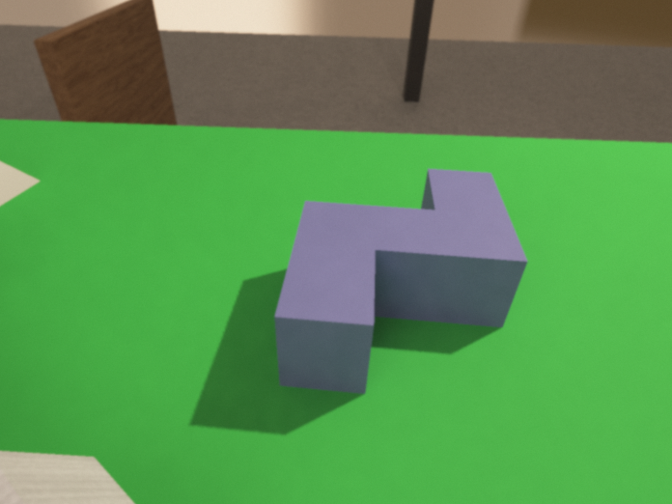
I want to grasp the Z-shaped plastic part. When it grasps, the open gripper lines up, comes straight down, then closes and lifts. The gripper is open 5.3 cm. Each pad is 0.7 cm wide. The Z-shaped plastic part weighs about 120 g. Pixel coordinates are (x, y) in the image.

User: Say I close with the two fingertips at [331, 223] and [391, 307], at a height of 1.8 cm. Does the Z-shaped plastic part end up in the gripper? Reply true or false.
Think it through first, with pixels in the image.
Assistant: Way in: clear.
The fingers overlap it by 1.4 cm from their tips.
Width at the pads: 3.5 cm
Once gripped, the pads press on it about 25° from head-on.
Weight: about 120 g
Center of mass: [401, 262], 1.7 cm horizontally from the middle of where it's gripped
The pads can hold that.
Answer: true
